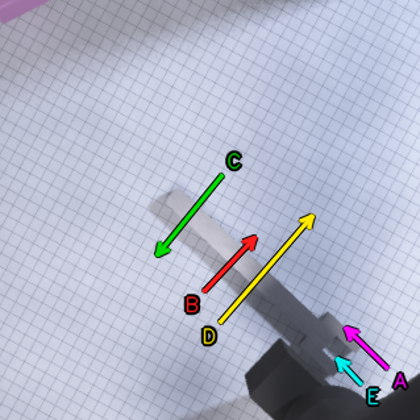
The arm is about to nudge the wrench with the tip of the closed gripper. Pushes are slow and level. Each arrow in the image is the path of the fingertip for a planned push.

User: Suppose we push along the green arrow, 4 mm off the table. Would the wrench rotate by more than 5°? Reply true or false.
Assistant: true
